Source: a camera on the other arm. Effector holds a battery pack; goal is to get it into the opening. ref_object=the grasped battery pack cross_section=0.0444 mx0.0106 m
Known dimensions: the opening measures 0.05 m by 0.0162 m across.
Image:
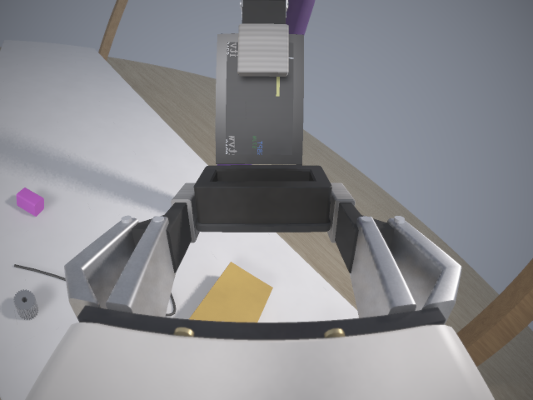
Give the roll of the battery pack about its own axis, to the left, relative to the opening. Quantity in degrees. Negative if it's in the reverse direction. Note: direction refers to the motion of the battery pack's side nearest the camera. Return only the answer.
-1
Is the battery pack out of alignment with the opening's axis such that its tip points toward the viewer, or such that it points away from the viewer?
Toward
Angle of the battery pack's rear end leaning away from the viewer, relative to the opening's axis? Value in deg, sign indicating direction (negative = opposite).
12
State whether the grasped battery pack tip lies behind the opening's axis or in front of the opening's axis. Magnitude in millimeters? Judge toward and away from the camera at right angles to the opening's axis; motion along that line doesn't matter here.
Behind, 7.8 mm
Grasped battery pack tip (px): [259, 163]
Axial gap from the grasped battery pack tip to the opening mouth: 3.6 mm
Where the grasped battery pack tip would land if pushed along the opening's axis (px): [259, 169]
